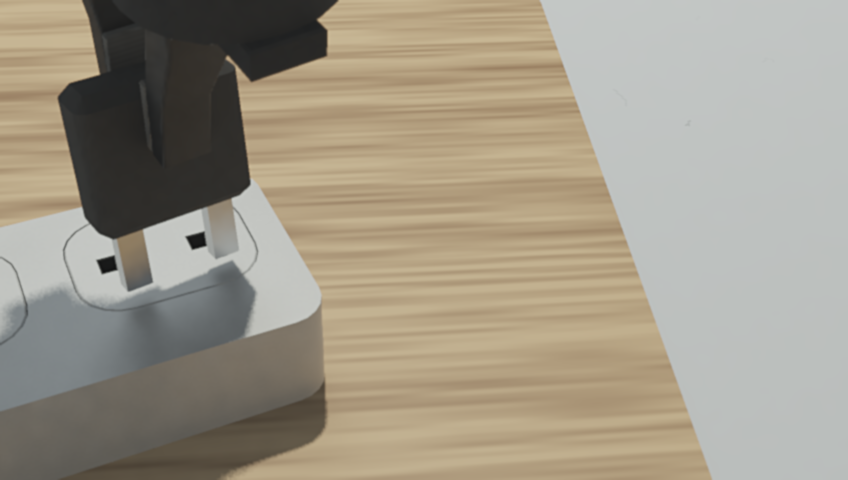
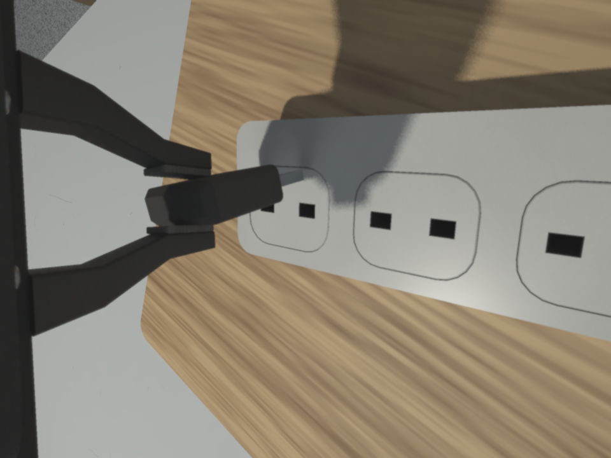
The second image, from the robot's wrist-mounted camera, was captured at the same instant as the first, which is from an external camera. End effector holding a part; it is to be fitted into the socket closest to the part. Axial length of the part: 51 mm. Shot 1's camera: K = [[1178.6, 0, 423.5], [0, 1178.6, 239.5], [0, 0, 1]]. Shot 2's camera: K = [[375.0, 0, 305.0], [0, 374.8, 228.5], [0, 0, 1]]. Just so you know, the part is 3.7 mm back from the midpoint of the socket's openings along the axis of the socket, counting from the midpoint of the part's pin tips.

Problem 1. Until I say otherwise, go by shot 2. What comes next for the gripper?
Swing the part's back end 8 degrees toward the top of the picture, pivoting on its tip. Twist it 9 degrees clockwise, as seen from its back end. Shift the part 12.8 mm toward the bottom of the picture. Then push it straight in.

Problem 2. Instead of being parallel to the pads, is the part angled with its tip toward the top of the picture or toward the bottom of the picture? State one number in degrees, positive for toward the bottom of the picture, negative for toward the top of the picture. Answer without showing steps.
-14
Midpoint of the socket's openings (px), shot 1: (160, 250)
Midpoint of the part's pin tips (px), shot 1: (181, 268)
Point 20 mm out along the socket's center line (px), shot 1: (150, 185)
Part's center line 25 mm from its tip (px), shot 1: (165, 175)
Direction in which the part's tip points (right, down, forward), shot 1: [0.04, 0.84, 0.54]
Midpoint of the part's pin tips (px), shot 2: (277, 178)
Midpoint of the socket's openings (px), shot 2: (286, 207)
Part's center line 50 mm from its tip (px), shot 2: (175, 206)
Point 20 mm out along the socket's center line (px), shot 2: (253, 213)
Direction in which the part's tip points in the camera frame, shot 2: [0.59, -0.28, 0.75]
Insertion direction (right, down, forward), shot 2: [0.60, -0.14, 0.79]
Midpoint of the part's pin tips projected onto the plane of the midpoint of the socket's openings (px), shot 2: (283, 178)
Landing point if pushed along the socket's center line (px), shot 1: (183, 280)

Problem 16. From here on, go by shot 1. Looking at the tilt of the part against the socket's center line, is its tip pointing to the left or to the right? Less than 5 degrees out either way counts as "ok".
ok

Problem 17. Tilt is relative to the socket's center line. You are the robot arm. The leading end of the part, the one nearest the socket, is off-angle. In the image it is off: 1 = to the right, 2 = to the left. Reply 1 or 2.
1

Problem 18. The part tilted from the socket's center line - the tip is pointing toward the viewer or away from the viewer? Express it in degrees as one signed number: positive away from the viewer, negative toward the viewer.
-8
